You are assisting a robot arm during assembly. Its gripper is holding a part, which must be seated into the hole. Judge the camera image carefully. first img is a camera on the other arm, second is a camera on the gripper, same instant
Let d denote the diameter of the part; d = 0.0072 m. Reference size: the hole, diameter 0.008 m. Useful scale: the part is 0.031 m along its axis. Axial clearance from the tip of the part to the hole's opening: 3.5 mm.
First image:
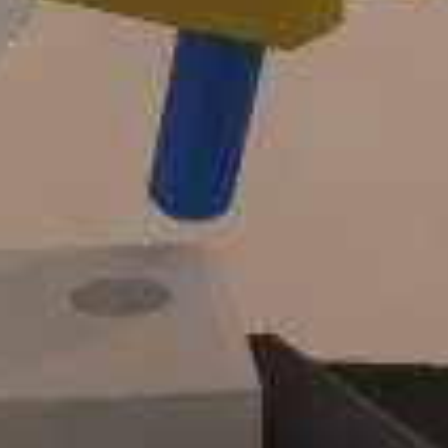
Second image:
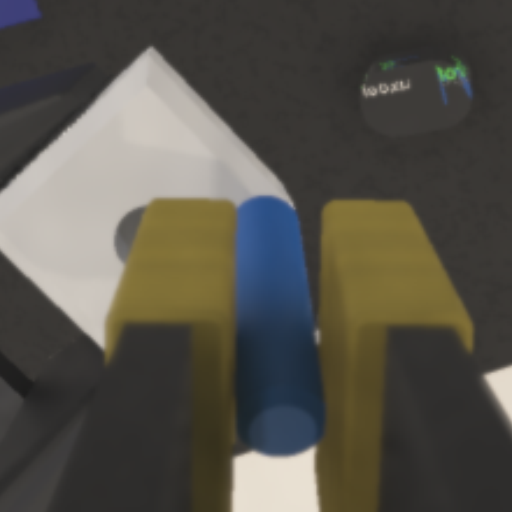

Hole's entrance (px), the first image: (121, 296)
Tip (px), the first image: (187, 206)
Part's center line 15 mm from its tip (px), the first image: (220, 47)
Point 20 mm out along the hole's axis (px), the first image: (114, 46)
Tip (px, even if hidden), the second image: (263, 219)
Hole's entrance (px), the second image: (150, 240)
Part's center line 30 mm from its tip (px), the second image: (281, 422)
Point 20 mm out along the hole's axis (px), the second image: (145, 303)
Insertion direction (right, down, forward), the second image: [-0.09, -0.14, 0.99]
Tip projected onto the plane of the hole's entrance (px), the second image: (260, 211)
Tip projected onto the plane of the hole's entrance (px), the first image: (187, 245)

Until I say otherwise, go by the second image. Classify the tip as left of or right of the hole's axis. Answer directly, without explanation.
Right

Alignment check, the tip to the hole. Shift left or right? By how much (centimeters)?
Left, 1.2 cm

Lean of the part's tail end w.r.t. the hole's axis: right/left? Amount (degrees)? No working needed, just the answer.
Left, 4.5°

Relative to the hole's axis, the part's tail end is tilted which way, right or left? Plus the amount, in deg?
Left, 4.5°

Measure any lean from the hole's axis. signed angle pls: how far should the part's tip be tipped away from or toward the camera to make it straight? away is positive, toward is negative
+15.9°

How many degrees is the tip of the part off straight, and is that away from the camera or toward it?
15.9°, toward the camera

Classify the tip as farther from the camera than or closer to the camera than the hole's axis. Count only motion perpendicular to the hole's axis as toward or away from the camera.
Closer

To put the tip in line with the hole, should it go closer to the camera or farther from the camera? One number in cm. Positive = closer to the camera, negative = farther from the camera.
-0.2

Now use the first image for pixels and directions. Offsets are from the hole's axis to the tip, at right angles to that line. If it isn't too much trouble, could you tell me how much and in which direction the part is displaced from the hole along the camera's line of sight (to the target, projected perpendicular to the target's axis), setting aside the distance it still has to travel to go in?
11 mm away from the camera
